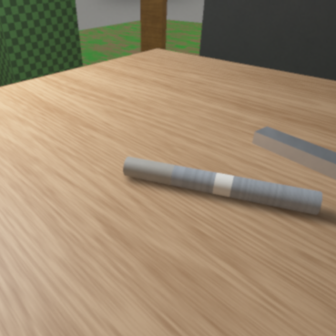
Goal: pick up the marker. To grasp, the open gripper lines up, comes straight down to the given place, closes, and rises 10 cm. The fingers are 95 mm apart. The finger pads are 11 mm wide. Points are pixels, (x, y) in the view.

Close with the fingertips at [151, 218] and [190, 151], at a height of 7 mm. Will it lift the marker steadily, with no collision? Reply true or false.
true
